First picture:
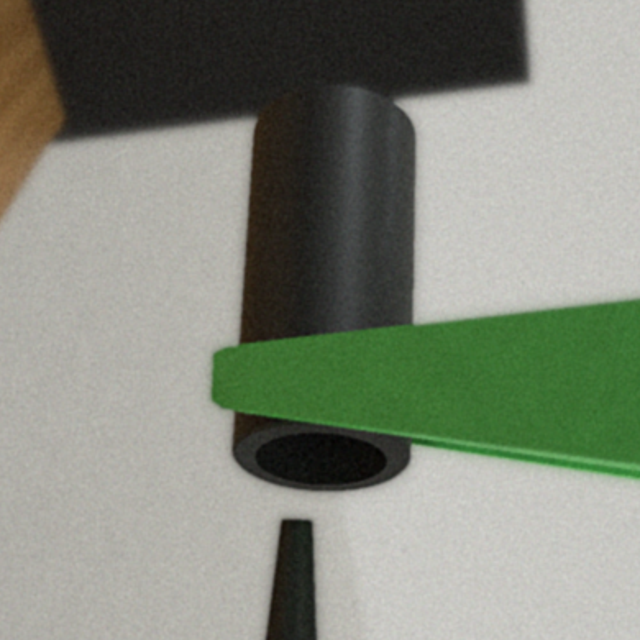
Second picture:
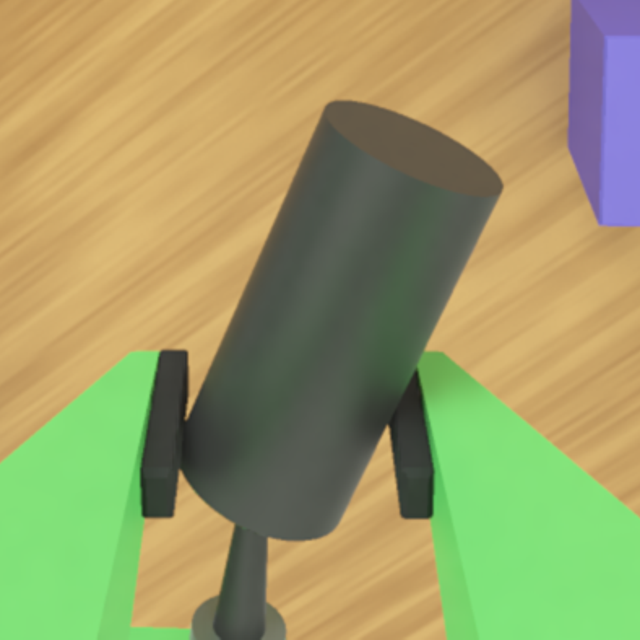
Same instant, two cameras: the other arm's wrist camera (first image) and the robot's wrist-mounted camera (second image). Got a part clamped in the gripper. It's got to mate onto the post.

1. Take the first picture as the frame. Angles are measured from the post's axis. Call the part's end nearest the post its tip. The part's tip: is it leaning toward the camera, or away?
toward
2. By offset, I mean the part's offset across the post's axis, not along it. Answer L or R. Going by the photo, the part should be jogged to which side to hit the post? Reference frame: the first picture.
L
